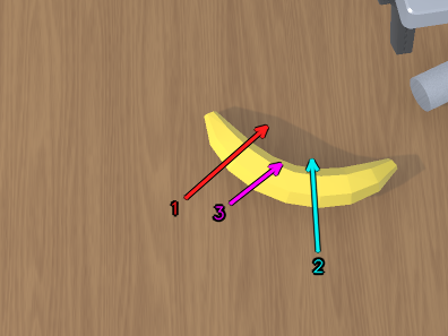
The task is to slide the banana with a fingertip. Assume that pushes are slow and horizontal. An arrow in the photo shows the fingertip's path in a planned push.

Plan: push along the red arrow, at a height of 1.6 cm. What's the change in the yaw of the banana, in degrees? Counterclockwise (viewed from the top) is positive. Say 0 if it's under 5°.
-34
